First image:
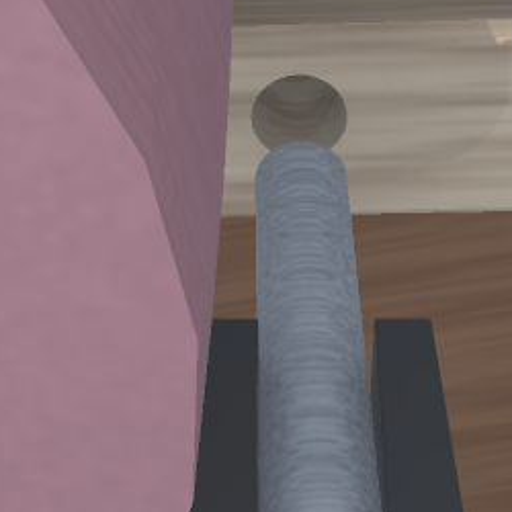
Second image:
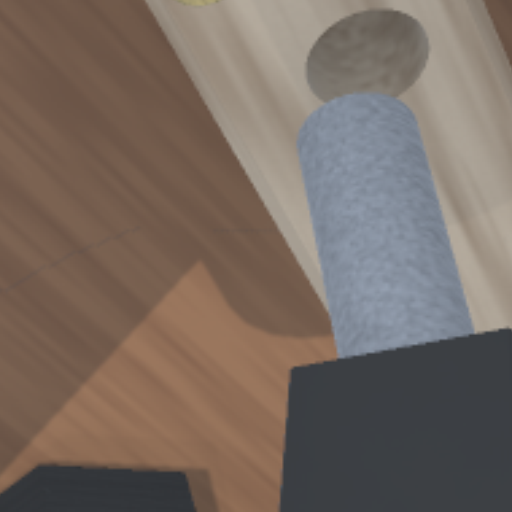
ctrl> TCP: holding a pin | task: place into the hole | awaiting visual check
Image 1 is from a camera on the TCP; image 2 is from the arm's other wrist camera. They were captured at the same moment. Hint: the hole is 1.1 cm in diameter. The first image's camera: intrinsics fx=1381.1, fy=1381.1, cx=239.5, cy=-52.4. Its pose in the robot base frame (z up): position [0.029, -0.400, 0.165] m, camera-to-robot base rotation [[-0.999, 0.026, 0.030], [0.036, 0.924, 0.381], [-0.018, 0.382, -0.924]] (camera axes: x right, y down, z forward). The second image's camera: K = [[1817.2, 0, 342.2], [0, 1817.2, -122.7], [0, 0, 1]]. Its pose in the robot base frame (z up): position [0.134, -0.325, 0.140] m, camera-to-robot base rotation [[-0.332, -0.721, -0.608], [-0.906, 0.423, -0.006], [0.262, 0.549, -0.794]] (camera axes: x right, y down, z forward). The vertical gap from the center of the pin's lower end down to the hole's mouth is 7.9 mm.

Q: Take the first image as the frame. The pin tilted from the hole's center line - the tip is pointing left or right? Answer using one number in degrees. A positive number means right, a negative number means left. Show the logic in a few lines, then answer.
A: Tip at [300, 178]
30 mm back along its center line: [312, 385]
If it were straight, that would be at [308, 357]
The difference has a component of 3.2 px right
At about 11.02 px/mm, that's 3.2 / 11.02 = 0.3 mm
Its tail end leans asin(0.3 / 30) = 1° that way, so its tip points left
Final answer: -1

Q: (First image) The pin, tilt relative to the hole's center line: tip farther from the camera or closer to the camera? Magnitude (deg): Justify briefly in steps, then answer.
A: If it were straight, the pin would be seen about 32° from end-on
It's seen about 38° from end-on
Its tail end leans 38 - 32 = 6° farther from the camera, so its tip points closer to the camera
Final answer: closer, 6°

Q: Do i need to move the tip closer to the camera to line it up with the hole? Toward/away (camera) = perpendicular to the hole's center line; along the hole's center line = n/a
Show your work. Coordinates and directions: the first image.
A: The first image: tip at [300, 178], hole at [299, 117]
The second image: tip at [357, 137], hole at [367, 60]
Let g be the gap along the axis, d the offset away from the first image's camera, and s the offset to the right in the first image
s ≈ -0.1 mm
In the first image it looks 6.7 mm out along the axis: 0.49 g + 0.87 d = 6.7
In the second image it looks 5.4 mm out along the axis: 0.68 g + 0.04 d + 0.73 s = 5.4
Solving: g = 7.9 mm, d = 3.3 mm
Final answer: yes
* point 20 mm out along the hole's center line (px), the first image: [303, 215]
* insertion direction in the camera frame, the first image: [0.02, -0.38, 0.92]
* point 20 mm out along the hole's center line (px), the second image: [438, 224]
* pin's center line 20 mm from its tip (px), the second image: [403, 331]
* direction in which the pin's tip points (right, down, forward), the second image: [-0.16, -0.60, 0.78]
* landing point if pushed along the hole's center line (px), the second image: [332, 76]
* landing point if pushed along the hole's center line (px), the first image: [299, 142]

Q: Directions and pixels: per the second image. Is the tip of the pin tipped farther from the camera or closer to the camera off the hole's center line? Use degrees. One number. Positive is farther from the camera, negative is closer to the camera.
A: -1

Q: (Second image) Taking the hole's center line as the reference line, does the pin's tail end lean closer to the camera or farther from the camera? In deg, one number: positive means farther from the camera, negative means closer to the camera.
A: +1

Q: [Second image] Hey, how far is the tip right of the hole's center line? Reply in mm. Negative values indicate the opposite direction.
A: -3.3

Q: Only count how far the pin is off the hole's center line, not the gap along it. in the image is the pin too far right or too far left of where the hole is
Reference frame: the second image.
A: too far left
